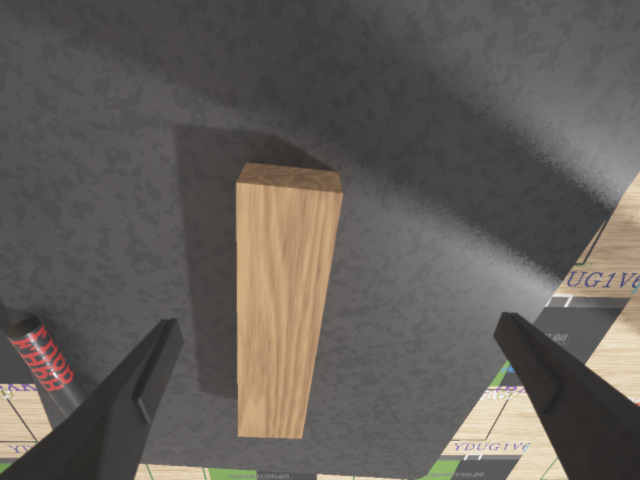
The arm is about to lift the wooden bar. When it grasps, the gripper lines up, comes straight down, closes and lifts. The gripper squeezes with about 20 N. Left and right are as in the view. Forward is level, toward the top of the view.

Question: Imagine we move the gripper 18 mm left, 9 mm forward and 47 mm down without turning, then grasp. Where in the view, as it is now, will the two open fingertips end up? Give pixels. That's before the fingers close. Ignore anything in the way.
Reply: (169, 231) and (407, 229)

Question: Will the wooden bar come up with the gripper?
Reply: No
